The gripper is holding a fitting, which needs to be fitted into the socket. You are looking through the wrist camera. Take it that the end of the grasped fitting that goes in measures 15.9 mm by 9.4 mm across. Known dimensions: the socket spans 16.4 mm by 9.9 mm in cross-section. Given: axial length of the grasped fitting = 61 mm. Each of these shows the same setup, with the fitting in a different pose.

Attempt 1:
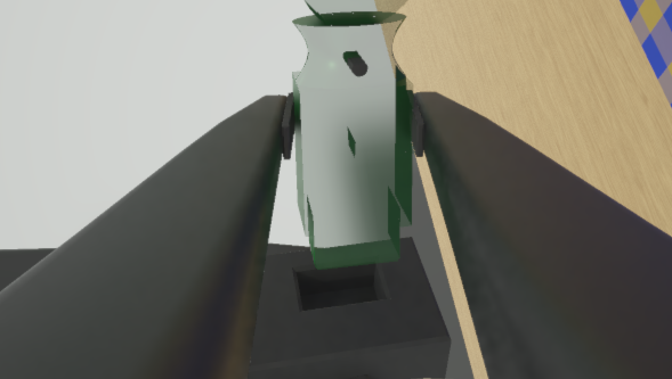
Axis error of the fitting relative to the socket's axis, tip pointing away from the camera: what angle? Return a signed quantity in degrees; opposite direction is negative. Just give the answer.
-15
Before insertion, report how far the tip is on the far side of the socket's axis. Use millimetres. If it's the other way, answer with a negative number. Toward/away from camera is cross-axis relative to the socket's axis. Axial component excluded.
+0.4
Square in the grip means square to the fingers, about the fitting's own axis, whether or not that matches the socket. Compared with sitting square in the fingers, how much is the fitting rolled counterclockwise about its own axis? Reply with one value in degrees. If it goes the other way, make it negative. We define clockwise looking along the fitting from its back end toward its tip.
+9
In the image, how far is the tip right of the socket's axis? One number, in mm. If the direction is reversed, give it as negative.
+2.3

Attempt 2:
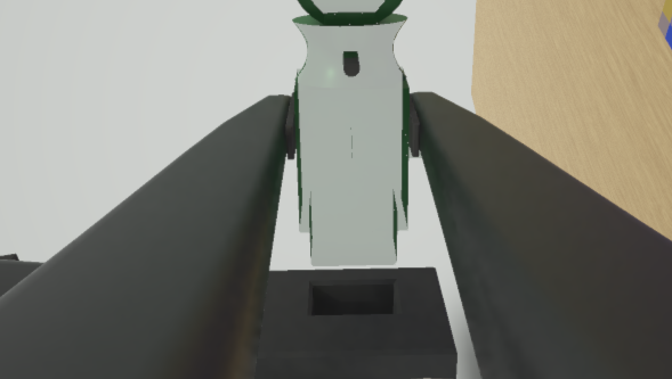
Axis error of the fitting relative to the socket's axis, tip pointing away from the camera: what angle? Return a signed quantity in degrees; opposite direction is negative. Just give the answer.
0
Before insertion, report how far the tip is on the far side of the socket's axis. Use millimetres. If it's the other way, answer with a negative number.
0.0
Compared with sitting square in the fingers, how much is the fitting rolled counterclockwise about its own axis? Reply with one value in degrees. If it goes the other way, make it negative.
0
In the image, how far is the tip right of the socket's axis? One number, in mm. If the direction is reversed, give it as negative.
0.0

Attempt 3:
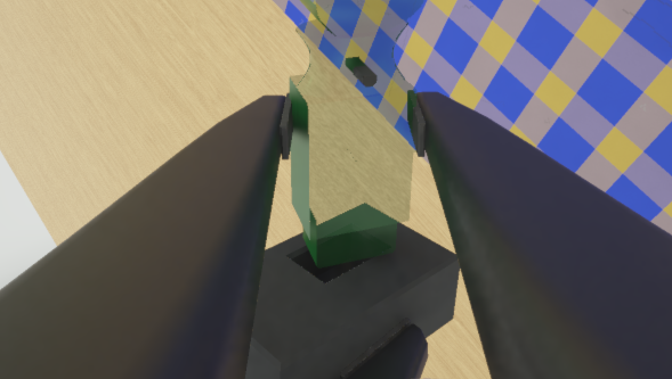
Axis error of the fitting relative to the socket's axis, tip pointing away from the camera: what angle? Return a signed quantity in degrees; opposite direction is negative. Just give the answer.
+3
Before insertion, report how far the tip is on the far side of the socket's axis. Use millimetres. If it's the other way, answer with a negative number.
+0.4
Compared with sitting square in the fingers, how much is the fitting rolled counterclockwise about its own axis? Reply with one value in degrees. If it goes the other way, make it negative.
+18
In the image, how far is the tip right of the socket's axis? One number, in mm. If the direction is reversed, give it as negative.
+1.7

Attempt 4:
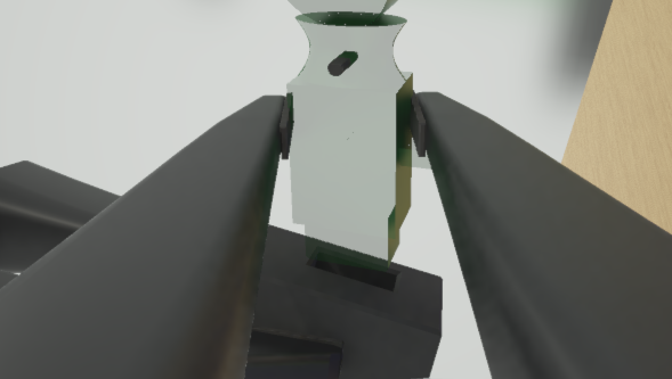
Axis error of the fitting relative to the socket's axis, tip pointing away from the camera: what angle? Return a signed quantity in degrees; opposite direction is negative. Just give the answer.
+13
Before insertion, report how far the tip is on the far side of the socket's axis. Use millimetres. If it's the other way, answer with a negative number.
-1.6
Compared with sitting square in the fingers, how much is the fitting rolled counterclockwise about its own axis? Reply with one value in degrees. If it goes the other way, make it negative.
-19
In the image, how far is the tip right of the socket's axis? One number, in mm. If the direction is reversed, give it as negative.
-1.1

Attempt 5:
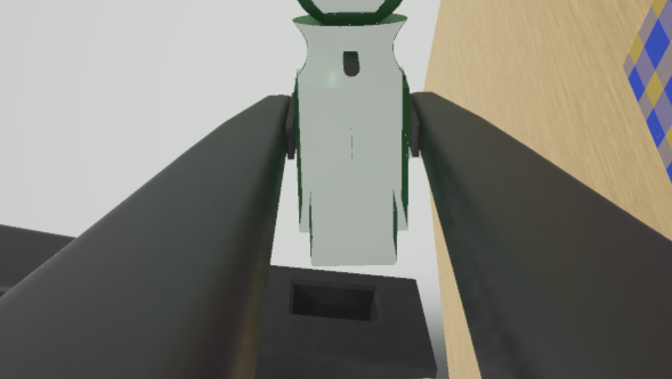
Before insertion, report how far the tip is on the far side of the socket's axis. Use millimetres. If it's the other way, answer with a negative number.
+1.5
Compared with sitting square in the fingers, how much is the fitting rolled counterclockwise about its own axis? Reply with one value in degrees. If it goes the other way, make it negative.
0
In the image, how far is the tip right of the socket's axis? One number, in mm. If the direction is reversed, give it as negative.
+1.9

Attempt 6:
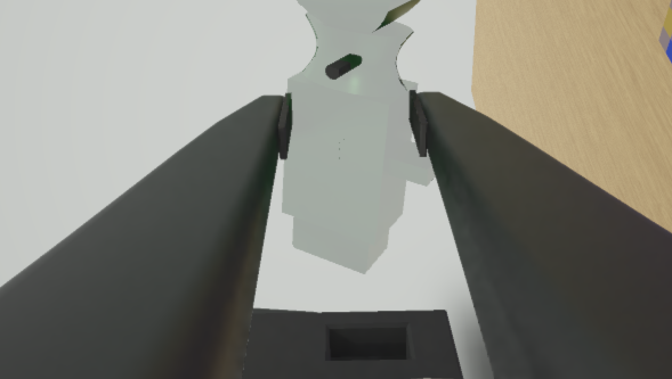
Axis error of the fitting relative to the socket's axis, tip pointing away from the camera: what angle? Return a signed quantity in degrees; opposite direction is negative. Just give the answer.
+3
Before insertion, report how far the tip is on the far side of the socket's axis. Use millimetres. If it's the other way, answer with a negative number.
-0.4
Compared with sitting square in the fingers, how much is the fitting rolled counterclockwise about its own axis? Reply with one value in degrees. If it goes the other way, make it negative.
-29
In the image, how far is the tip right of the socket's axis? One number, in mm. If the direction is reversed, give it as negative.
-5.6

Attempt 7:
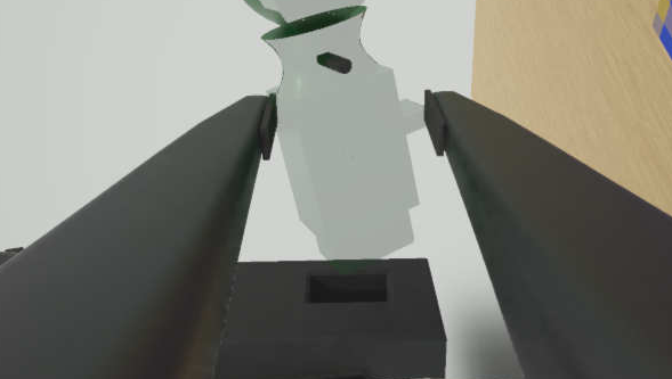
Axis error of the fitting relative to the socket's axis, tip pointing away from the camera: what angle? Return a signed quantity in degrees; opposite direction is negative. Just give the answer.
+1
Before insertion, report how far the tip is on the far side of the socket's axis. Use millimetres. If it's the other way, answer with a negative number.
-5.3
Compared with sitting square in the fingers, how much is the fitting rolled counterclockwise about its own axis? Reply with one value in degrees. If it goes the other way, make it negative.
+26
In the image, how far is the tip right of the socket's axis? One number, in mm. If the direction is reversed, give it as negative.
+3.8

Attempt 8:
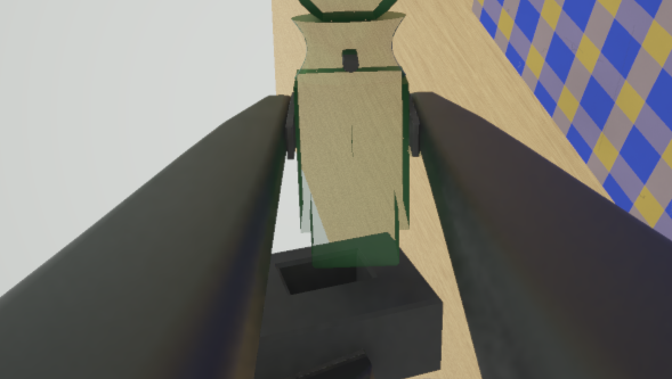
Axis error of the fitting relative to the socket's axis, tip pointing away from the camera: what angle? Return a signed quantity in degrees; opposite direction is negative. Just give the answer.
-2
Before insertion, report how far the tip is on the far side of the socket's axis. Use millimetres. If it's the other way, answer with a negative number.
-3.3
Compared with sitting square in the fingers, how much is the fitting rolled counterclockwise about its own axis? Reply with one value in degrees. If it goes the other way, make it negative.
0
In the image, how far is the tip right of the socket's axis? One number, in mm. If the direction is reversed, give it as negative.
+5.8
